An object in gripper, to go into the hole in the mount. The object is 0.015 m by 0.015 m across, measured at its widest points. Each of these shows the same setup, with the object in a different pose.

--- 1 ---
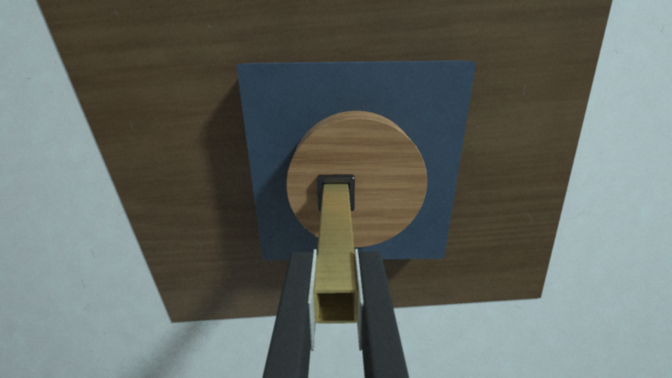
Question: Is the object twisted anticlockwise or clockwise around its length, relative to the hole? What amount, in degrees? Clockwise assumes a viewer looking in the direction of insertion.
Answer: 0.0 degrees

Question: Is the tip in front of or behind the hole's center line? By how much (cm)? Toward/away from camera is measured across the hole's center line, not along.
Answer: 0.0 cm

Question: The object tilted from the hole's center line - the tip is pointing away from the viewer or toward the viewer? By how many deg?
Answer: 0.0 degrees

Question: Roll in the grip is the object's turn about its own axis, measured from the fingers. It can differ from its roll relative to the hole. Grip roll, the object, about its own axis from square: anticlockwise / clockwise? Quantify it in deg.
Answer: 0.0 degrees
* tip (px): (335, 195)
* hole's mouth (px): (336, 195)
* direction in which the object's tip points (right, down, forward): [0.00, -0.41, 0.91]
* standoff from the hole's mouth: 0.0 cm

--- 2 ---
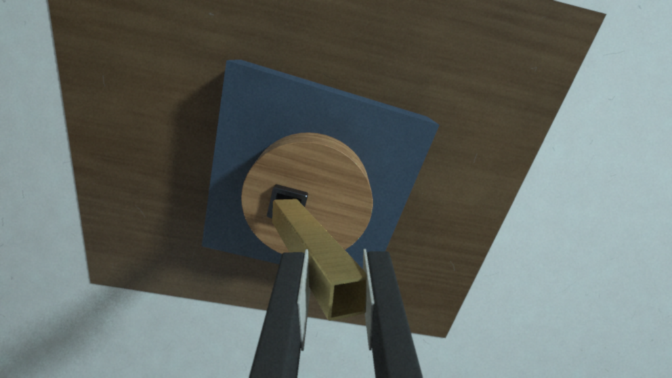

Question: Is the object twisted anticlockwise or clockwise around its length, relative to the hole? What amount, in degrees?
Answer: 9.2 degrees anticlockwise

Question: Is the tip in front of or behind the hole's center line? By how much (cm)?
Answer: 0.5 cm in front

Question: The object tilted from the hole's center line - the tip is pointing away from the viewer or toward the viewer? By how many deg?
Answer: 14.5 degrees away

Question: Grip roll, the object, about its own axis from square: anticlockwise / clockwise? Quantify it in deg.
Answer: 6.3 degrees clockwise
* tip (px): (285, 211)
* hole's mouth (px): (286, 207)
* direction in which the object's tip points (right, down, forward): [-0.39, -0.27, 0.88]
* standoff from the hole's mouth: 1.4 cm

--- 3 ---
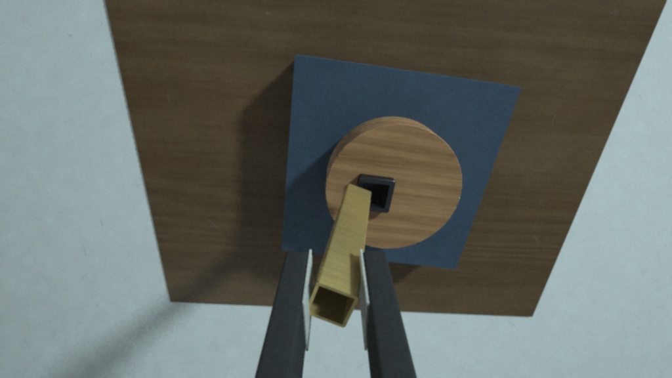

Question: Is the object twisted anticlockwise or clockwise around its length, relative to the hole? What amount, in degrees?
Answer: 10.9 degrees clockwise

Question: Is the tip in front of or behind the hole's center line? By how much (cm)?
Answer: 0.4 cm in front

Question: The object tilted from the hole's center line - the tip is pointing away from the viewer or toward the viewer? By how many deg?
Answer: 3.1 degrees away

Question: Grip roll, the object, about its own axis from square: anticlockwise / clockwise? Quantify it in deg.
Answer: 19.2 degrees clockwise
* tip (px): (355, 198)
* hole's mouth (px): (374, 195)
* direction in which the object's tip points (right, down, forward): [0.15, -0.38, 0.91]
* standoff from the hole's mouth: 0.6 cm

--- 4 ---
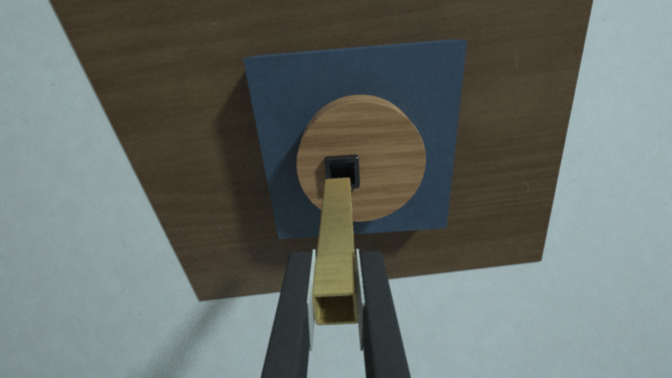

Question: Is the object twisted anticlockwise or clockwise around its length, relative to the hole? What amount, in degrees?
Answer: 0.4 degrees anticlockwise

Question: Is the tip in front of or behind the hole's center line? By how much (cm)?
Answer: 0.0 cm

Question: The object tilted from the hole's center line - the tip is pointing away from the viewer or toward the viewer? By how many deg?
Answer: 0.0 degrees

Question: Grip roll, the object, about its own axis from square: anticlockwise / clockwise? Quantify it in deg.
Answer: 4.1 degrees anticlockwise
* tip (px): (338, 189)
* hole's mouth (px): (342, 174)
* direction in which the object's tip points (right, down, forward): [0.02, -0.46, 0.89]
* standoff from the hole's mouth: 2.2 cm

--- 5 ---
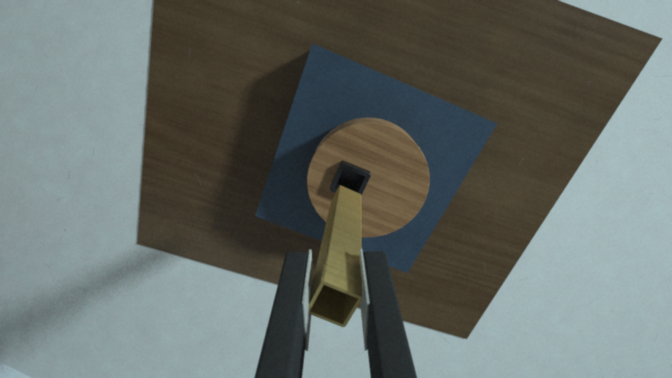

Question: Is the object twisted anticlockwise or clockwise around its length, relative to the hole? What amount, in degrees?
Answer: 2.0 degrees clockwise

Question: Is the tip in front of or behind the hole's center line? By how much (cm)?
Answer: 0.1 cm behind

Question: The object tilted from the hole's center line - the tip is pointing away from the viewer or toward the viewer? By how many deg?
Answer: 0.2 degrees away

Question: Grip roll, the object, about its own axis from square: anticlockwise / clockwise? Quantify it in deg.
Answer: 24.4 degrees clockwise
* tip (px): (345, 200)
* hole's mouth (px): (350, 182)
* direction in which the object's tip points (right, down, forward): [0.08, -0.36, 0.93]
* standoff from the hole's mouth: 2.9 cm

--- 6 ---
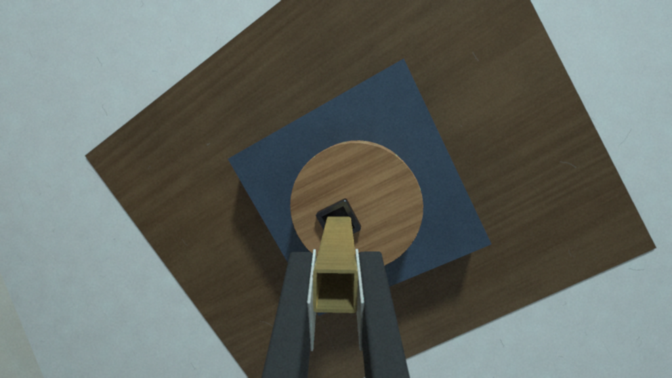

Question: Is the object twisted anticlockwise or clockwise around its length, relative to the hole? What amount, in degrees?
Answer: 28.2 degrees clockwise

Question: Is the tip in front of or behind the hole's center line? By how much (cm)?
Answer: 0.1 cm behind

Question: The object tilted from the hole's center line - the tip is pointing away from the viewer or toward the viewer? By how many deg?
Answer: 7.1 degrees away

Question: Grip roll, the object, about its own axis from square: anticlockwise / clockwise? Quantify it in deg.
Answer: 1.1 degrees clockwise
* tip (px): (338, 228)
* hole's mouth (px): (338, 222)
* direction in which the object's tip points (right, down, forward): [0.02, -0.10, 0.99]
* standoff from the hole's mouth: 0.7 cm

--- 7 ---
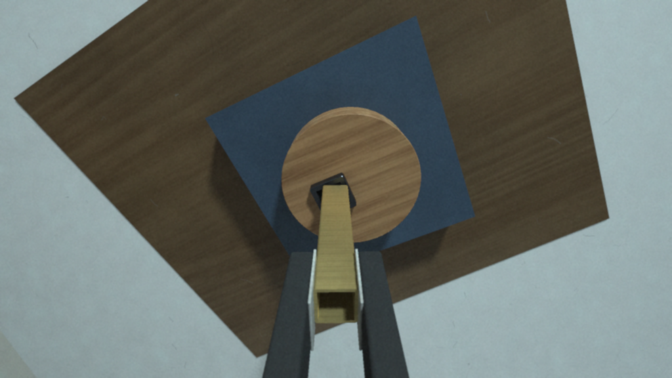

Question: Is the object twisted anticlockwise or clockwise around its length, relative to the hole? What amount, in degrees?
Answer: 23.3 degrees clockwise

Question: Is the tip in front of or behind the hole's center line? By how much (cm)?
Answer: 0.2 cm in front

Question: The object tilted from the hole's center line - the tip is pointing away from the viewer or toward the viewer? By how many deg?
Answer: 0.7 degrees away

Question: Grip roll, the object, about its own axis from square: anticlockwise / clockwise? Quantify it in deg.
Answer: 0.0 degrees
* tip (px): (335, 196)
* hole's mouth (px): (333, 197)
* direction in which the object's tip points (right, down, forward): [0.00, -0.39, 0.92]
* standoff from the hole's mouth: 0.3 cm

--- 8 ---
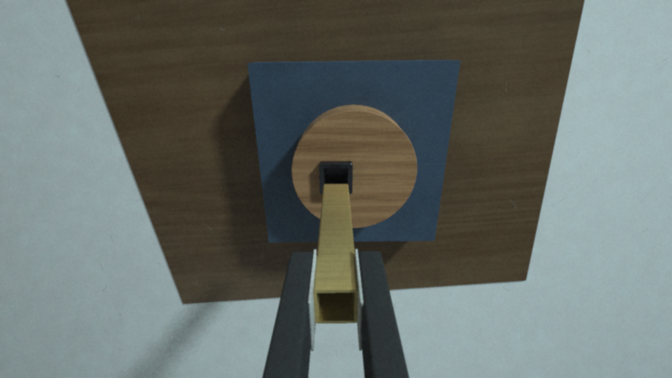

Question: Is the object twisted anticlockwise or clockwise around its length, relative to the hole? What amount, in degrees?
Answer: 0.0 degrees

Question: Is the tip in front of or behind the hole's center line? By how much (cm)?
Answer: 0.0 cm

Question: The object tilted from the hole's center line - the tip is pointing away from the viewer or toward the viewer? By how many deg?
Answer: 0.0 degrees

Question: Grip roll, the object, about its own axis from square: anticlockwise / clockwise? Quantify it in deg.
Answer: 0.0 degrees
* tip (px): (335, 195)
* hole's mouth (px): (335, 179)
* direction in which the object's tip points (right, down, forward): [0.00, -0.41, 0.91]
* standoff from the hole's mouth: 2.6 cm
